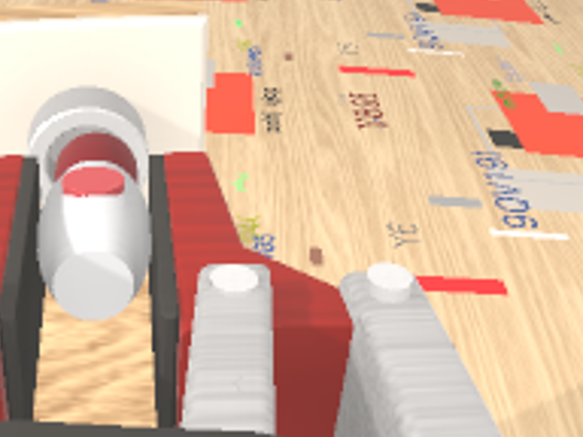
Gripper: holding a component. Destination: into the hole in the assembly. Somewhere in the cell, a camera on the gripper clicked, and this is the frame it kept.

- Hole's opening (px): [87, 165]
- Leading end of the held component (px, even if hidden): [96, 168]
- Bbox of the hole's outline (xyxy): [46, 127, 128, 200]
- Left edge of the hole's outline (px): [46, 167]
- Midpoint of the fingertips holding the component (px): [95, 219]
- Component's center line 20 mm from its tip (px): [94, 234]
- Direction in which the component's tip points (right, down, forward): [0.01, -0.52, 0.86]
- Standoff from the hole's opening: 4.5 mm
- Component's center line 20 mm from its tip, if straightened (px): [100, 243]
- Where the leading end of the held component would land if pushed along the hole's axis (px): [95, 154]
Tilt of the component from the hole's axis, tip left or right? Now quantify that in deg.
2° right
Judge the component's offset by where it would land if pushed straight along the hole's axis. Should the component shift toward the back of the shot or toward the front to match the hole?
Toward the back
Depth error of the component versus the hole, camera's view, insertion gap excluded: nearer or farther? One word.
nearer
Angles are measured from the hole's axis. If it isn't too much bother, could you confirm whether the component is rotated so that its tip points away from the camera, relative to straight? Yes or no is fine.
Yes
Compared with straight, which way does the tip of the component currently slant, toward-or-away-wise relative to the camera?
Away from the camera
